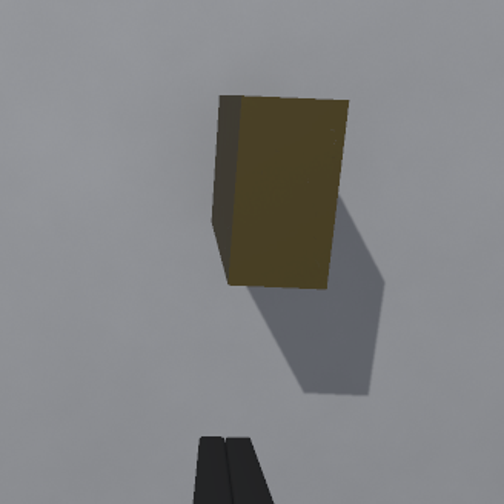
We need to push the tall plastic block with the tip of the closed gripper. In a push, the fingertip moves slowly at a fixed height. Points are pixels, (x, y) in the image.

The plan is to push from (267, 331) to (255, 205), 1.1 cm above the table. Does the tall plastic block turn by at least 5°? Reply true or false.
false
